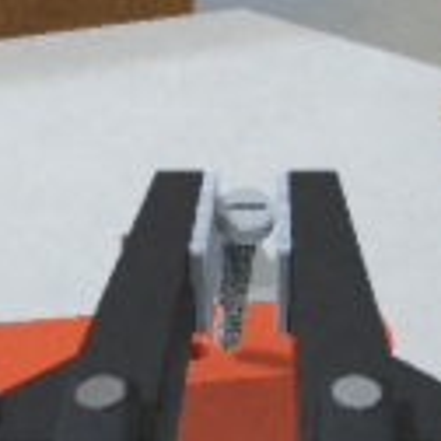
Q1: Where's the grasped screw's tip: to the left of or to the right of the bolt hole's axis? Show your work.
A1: Tip at (226,339), bolt hole at (194,347)
Gap along the axis ≈ 3.6 mm
Pushed straight in, it lands at (227,355)
Its miss has a component of 32.8 px to the right
Scale that way ≈ 5.26 px/mm
Offset = 32.8 / 5.26 = 6.2 mm
So: right
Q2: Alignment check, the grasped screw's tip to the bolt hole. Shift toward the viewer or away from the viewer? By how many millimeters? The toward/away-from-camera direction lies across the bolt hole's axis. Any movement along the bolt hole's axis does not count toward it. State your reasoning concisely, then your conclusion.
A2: Tip at (226,339), bolt hole at (194,347)
Gap along the axis ≈ 3.6 mm
Pushed straight in, it lands at (227,355)
Its miss has a component of 9.2 px toward the viewer
Scale that way ≈ 3.09 px/mm
Offset = 9.2 / 3.09 = 3.0 mm
So: away, 3.0 mm
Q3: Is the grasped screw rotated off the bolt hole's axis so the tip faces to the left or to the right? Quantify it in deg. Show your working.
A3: Tip at (226,339)
30 mm back along its center line: (242,232)
If it were straight, that would be at (223,193)
The difference has a component of 16.4 px to the right
At about 6.01 px/mm, that's 16.4 / 6.01 = 2.7 mm
Its back end leans asin(2.7 / 30) = 5° that way, so its tip points to the left
So: left, 5°
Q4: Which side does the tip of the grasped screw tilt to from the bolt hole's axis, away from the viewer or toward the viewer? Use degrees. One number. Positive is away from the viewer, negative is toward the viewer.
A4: 21
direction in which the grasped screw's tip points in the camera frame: [-0.12, 0.71, 0.70]
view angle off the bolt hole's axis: 55°
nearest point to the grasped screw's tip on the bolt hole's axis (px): (193,332)
